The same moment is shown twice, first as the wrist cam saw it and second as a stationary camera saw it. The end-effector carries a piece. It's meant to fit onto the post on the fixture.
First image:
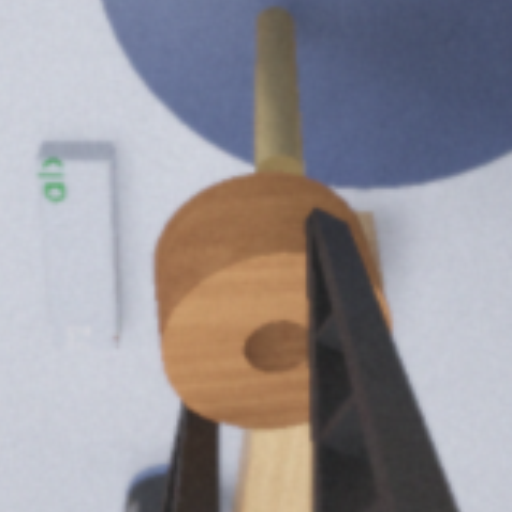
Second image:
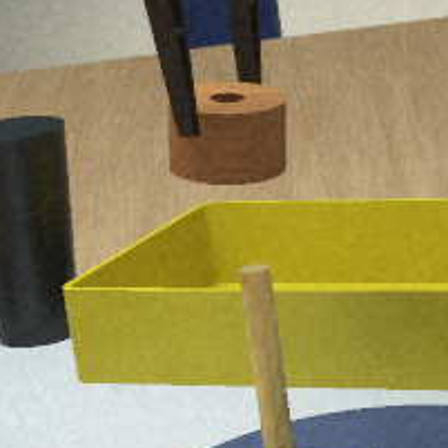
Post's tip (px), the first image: [279, 177]
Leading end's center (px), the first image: [259, 260]
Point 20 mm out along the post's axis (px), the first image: [281, 241]
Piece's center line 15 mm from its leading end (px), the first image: [274, 327]
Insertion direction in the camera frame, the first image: [0.00, -0.60, 0.80]
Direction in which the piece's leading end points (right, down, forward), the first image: [-0.13, -0.66, 0.74]
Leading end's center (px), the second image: [228, 167]
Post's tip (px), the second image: [254, 268]
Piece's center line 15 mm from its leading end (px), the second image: [227, 112]
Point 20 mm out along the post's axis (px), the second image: [243, 195]
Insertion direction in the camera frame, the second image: [0.12, 0.95, 0.29]
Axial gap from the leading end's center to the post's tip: 27.8 mm
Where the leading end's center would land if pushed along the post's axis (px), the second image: [242, 268]
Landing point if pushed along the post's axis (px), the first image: [259, 169]

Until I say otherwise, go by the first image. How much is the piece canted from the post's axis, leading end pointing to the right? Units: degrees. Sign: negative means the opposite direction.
-7

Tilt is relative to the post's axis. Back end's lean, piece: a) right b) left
a

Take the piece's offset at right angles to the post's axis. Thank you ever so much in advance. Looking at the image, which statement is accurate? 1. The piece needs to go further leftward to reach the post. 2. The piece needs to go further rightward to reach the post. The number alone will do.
2

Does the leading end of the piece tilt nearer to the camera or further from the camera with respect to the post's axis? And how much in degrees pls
Nearer, 5°

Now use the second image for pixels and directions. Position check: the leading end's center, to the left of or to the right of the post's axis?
Left

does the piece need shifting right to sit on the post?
yes
